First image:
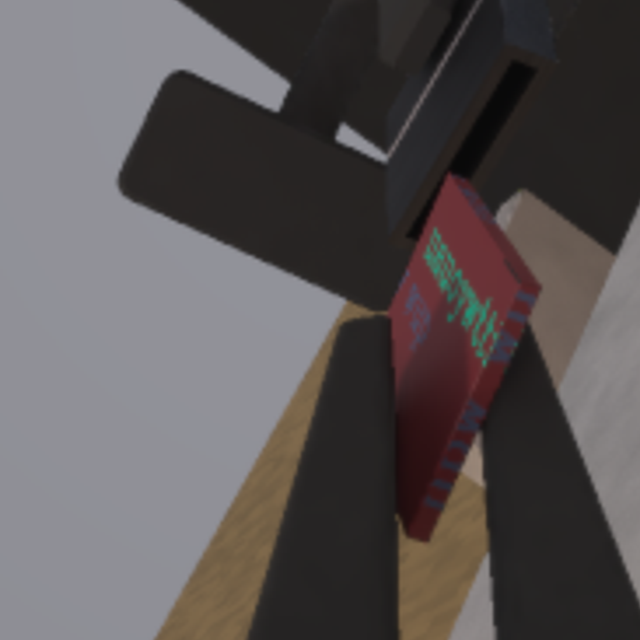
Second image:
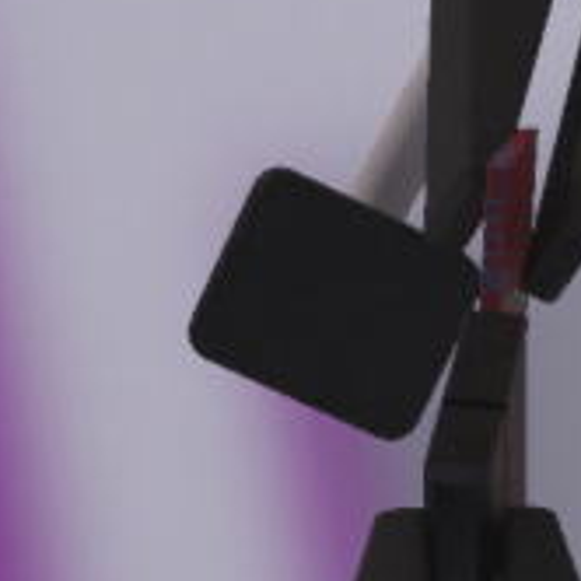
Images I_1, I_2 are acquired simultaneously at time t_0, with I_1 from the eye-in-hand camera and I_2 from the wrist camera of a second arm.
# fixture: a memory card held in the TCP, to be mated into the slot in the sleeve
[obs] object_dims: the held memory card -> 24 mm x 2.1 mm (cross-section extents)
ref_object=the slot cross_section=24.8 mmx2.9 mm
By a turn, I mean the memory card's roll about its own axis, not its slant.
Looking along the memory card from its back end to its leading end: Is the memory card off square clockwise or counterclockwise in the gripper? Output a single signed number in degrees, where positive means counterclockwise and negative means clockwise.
-26
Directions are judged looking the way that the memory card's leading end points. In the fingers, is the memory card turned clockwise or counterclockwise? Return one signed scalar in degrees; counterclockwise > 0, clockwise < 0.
-26
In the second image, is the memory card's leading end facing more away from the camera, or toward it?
Toward
